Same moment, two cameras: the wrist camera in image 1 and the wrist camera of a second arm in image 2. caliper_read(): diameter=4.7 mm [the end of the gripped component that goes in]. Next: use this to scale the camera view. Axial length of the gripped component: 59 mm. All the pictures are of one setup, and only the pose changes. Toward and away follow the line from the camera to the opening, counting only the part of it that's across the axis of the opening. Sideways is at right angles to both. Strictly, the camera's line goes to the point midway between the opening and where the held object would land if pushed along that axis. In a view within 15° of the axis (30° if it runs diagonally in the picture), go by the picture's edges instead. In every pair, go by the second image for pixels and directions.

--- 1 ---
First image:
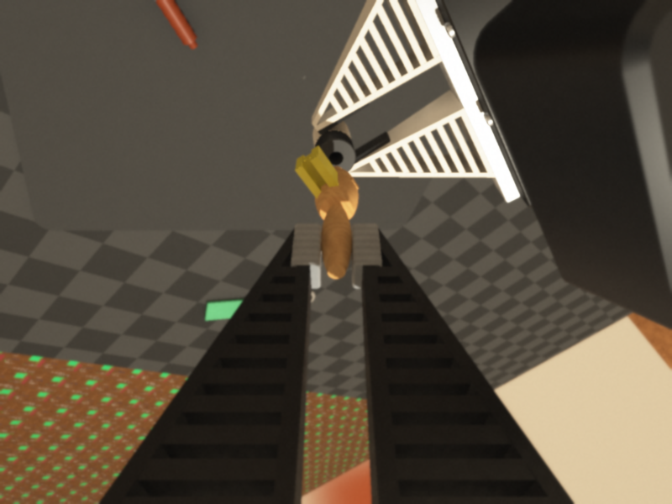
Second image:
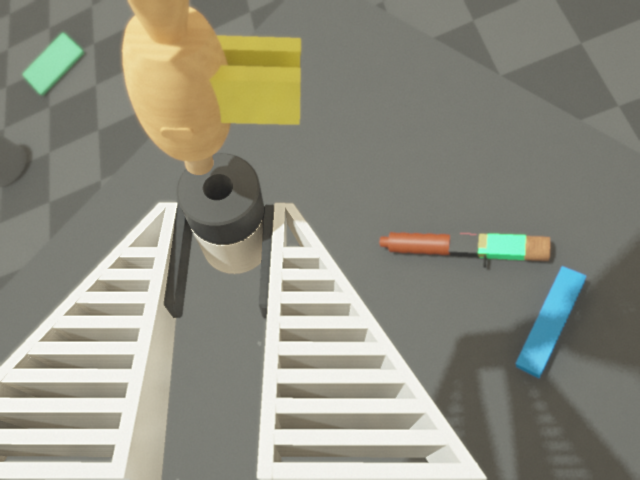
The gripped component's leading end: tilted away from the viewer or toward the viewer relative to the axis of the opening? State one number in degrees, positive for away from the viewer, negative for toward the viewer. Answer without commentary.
-3
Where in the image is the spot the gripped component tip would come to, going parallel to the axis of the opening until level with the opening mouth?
[204, 178]
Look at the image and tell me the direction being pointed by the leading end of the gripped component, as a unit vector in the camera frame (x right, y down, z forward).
[-0.05, 0.48, 0.88]

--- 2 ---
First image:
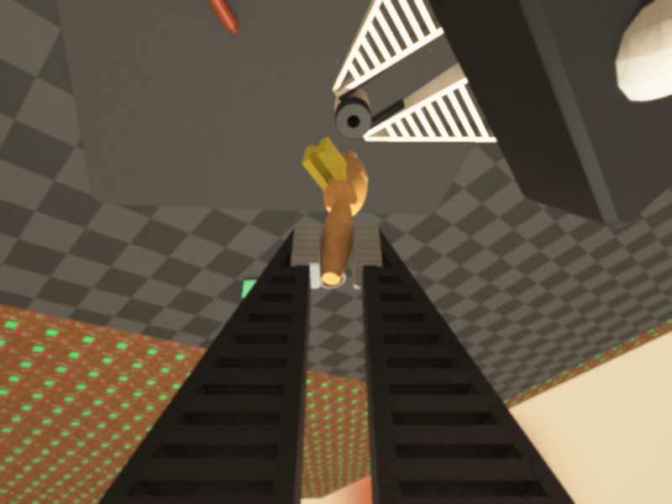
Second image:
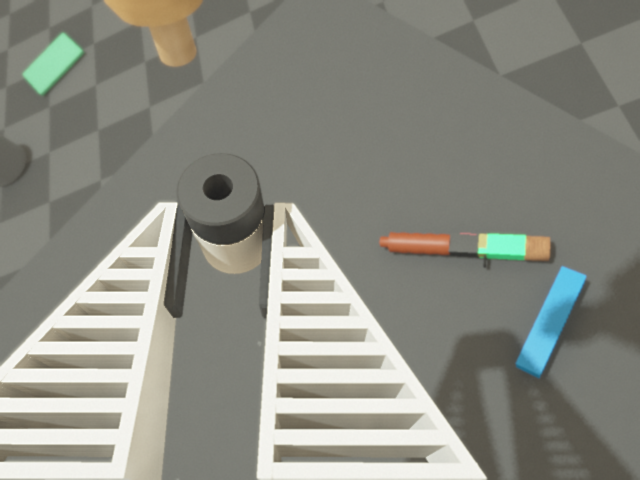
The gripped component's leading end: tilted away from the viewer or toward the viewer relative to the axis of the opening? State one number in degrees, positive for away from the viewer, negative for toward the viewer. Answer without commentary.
-11
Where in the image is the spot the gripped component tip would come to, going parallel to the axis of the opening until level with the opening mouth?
[217, 173]
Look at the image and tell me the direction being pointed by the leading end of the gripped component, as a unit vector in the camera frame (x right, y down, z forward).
[0.07, 0.56, 0.82]

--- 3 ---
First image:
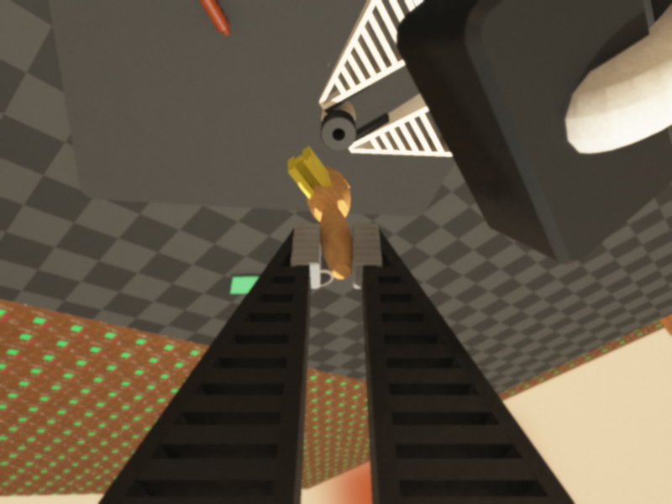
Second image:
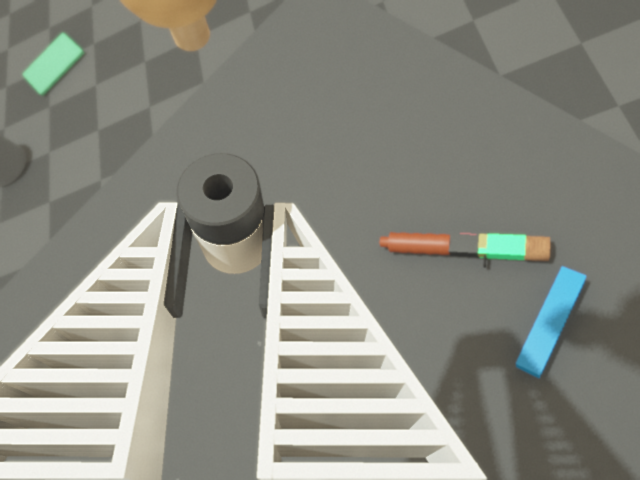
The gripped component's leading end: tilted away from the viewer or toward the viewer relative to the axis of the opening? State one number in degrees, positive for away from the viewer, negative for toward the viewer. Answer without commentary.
4
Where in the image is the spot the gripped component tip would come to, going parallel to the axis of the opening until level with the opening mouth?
[227, 161]
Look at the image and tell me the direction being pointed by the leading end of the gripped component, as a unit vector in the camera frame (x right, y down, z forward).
[0.04, 0.33, 0.94]

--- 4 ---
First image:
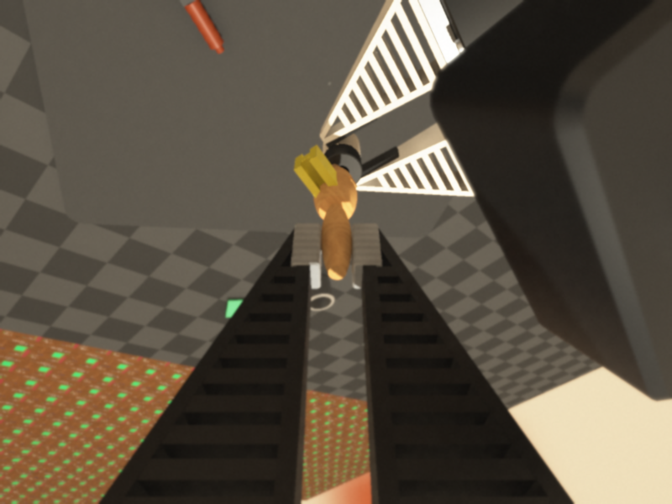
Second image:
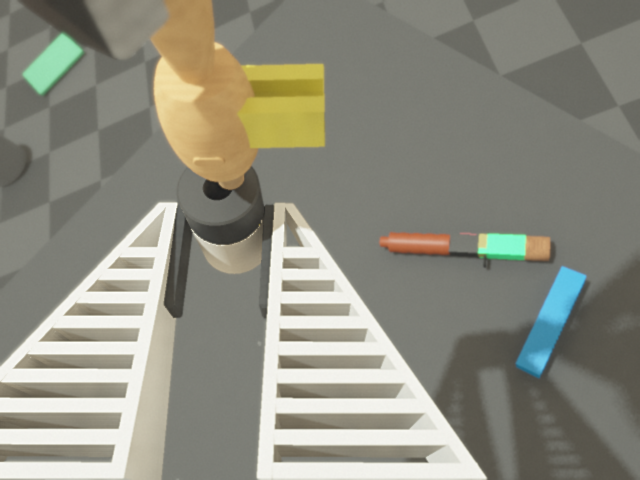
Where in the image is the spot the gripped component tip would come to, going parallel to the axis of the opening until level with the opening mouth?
[231, 178]
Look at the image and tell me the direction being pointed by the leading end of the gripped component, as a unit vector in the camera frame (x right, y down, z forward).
[0.02, 0.41, 0.91]
